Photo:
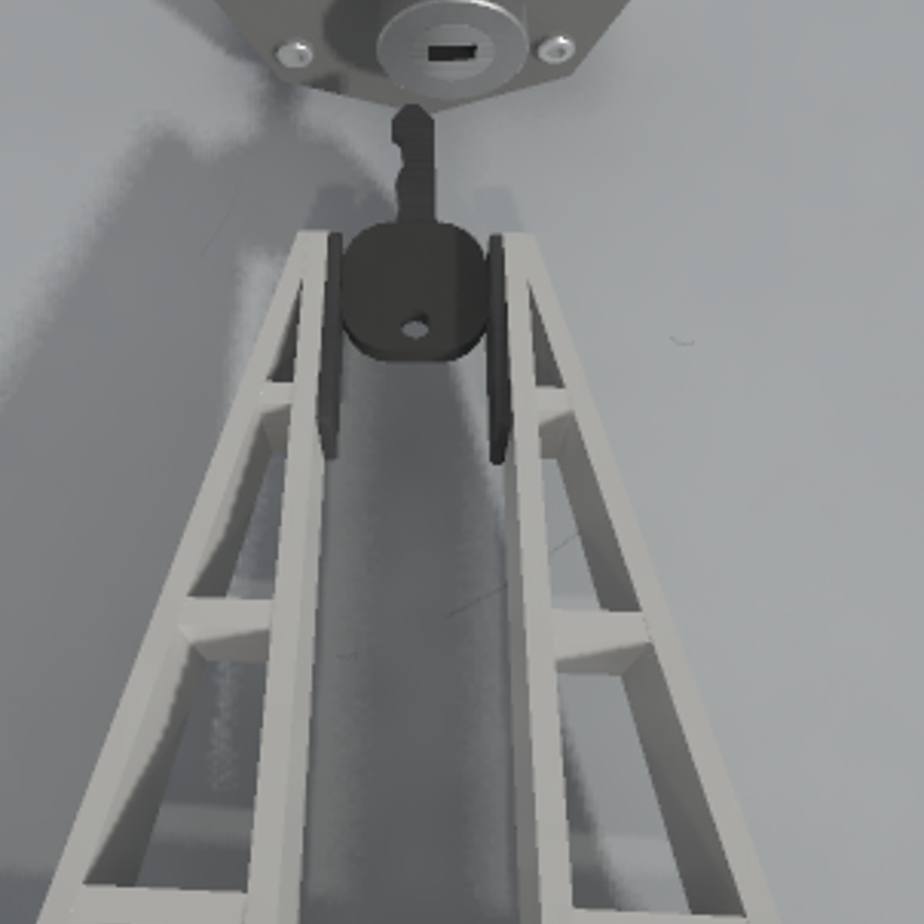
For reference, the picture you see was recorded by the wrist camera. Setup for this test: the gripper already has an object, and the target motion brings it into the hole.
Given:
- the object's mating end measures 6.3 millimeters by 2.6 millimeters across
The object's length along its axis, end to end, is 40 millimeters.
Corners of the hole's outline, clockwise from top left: (428, 45), (476, 44), (476, 60), (428, 60)
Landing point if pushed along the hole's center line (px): (412, 88)
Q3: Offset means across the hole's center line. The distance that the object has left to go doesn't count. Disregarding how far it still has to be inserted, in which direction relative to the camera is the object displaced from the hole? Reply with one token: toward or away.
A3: away
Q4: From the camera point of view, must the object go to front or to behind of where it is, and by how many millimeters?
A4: To front, 8.1 mm
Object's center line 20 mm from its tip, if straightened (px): (411, 221)
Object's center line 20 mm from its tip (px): (413, 222)
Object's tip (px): (412, 109)
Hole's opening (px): (452, 52)
